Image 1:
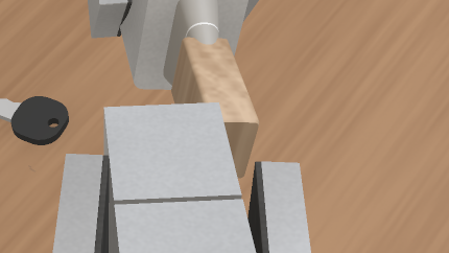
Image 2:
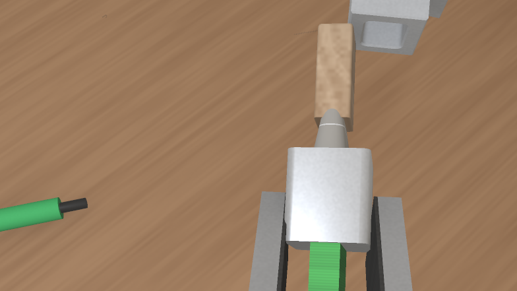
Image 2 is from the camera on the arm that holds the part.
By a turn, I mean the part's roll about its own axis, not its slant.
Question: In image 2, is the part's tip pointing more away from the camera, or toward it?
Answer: away
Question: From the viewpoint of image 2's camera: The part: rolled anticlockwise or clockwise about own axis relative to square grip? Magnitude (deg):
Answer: 7° anticlockwise
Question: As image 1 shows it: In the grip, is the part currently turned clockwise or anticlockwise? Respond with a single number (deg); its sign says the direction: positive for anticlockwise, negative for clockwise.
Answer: -7
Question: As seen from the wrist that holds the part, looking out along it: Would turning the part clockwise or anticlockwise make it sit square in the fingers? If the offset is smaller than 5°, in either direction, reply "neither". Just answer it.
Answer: clockwise
